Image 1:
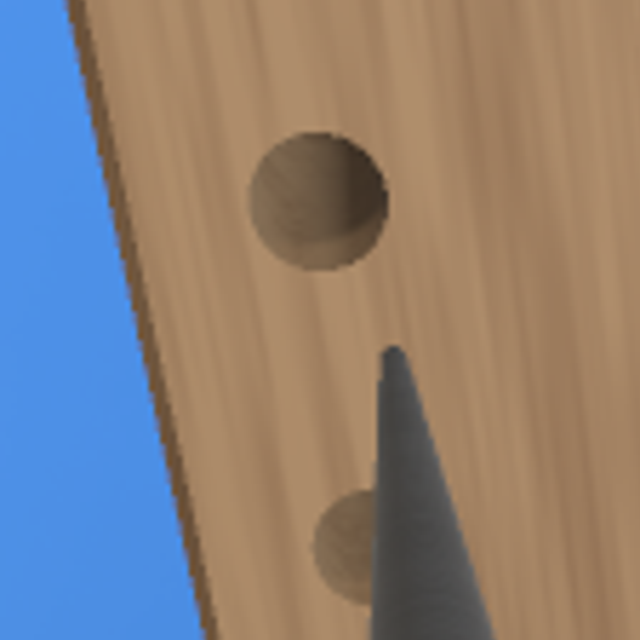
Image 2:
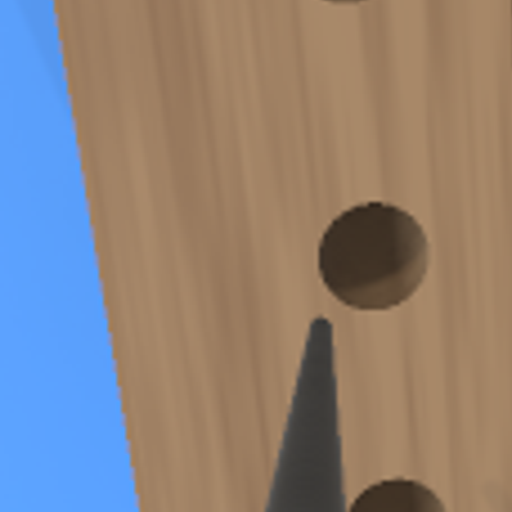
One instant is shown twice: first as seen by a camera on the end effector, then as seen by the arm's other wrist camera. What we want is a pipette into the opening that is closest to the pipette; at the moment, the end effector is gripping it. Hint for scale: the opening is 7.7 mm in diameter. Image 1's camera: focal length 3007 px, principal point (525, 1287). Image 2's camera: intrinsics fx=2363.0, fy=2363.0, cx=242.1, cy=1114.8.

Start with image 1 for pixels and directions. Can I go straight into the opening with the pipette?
Not yet. Swing the pipette's back end 2° left, pivoting on its tip. Shift the pipette 4 mm left and 2 mm closer to the camera. Then guide it straight in.
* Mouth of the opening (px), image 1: (318, 203)
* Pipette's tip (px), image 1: (393, 359)
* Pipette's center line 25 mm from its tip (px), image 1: (425, 594)
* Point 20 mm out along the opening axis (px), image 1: (317, 364)
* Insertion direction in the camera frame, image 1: [-0.05, -0.66, 0.75]
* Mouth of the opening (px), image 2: (373, 257)
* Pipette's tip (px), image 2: (320, 327)
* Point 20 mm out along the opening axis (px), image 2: (380, 391)
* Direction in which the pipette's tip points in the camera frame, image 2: [0.06, -0.70, 0.72]
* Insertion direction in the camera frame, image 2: [0.02, -0.69, 0.73]
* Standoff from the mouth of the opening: 15 mm
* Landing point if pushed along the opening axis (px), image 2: (319, 229)
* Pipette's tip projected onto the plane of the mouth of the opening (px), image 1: (389, 237)

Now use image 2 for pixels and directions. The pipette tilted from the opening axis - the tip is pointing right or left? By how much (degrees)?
Right, 2°
